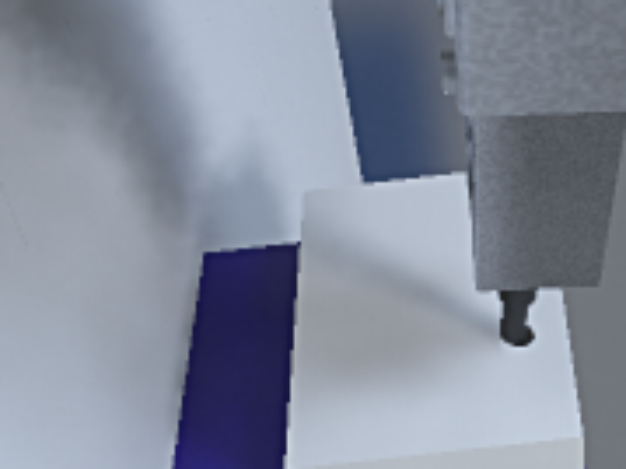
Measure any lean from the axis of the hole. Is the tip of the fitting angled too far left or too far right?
Too far left
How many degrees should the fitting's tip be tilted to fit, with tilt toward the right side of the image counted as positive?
8.0°
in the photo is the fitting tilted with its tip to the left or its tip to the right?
left
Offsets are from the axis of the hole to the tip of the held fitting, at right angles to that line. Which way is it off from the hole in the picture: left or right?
Left
